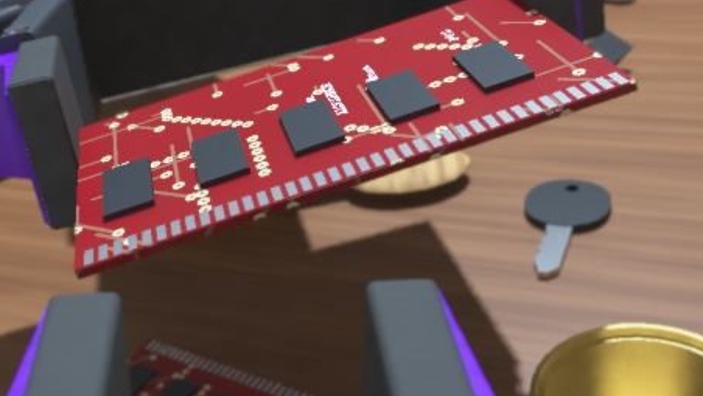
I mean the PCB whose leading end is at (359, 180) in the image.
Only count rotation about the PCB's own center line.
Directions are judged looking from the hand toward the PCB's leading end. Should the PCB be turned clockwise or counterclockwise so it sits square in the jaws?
counterclockwise
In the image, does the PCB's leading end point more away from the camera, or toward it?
toward
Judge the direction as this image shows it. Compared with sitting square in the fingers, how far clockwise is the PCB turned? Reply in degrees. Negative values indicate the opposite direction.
-5.7
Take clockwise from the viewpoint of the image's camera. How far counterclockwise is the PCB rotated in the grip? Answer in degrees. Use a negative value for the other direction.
+5.7
